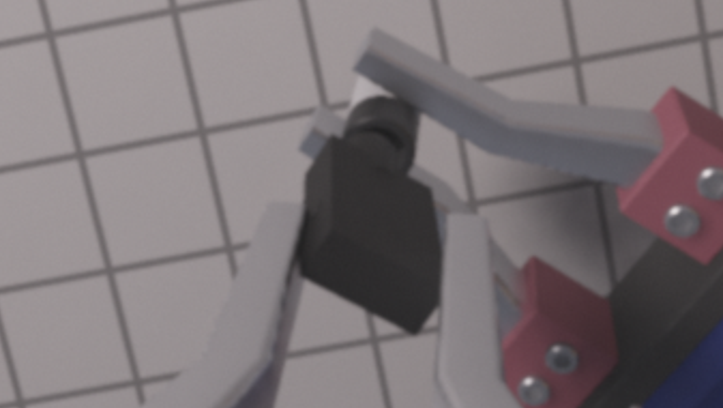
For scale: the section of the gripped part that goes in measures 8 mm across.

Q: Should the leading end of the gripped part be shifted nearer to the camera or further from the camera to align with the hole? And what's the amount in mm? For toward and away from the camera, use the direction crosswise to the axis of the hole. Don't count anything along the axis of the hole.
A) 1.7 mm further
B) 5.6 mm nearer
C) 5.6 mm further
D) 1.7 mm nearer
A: C
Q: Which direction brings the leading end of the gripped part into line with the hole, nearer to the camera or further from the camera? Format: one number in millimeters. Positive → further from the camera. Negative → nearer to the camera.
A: 5.6
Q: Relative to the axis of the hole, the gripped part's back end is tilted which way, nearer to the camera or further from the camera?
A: Nearer
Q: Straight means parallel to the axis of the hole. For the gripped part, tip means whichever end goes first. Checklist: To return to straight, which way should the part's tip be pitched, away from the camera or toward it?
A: The tip should be pitched 2° toward the camera.
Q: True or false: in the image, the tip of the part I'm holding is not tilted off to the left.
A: False
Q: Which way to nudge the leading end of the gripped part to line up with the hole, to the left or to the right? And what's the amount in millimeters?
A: 1.4 mm right
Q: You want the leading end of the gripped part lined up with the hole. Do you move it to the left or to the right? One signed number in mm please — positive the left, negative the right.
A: -1.4
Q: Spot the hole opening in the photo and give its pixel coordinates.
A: (377, 152)
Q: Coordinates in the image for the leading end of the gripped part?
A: (366, 156)
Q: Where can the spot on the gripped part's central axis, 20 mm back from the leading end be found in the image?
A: (371, 230)
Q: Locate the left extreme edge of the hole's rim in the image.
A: (349, 146)
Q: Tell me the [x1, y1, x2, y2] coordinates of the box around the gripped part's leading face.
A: [340, 132, 393, 180]
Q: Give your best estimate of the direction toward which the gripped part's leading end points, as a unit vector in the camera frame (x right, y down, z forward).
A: [-0.02, -0.32, 0.95]
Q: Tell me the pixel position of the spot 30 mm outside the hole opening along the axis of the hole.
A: (354, 263)
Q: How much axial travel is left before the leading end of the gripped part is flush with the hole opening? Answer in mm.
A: 12.0 mm
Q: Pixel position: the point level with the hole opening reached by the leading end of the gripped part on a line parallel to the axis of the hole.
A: (375, 118)
